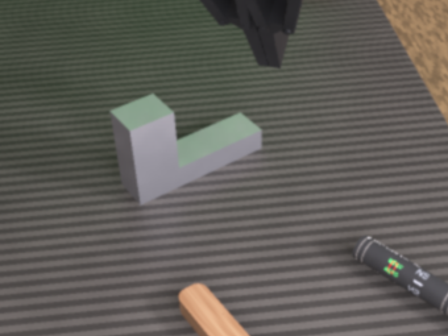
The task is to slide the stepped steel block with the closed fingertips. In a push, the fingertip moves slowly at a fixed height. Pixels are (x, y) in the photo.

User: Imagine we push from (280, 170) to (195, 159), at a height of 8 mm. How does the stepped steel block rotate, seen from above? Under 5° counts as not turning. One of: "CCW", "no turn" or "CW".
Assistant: CCW
